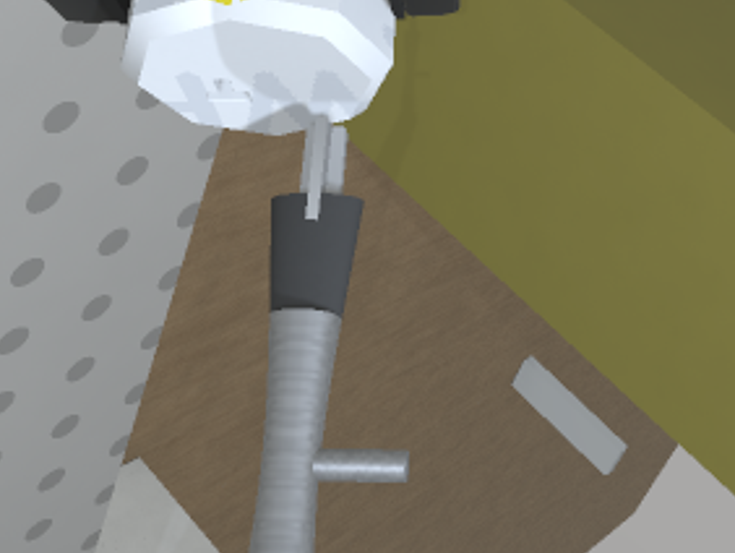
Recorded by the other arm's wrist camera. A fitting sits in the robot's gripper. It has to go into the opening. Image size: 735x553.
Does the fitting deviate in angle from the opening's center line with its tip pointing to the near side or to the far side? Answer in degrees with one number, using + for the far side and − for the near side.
-3
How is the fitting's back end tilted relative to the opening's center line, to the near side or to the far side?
far side
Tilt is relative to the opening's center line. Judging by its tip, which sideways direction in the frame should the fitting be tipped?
Left
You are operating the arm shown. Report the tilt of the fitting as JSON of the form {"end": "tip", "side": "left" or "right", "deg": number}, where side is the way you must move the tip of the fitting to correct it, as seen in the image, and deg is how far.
{"end": "tip", "side": "left", "deg": 2}
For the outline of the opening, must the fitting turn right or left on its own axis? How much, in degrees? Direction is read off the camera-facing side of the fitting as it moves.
Can't tell exactly from this view: probably between 19° left and 12° right. I'd look again from closer, or from another side.
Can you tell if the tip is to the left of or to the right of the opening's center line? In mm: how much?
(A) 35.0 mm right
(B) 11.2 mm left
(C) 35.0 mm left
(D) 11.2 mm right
D
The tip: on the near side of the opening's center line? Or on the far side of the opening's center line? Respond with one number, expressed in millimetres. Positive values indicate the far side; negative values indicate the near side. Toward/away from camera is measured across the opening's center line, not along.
0.2
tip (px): (325, 124)
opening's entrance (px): (225, 90)
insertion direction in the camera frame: [-0.02, -0.88, 0.47]
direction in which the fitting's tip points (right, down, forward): [0.02, -0.90, 0.43]
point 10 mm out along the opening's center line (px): (216, 172)
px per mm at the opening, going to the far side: 4.3
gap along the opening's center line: 3.1 mm
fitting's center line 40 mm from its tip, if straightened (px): (300, 491)
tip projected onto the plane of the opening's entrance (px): (327, 100)
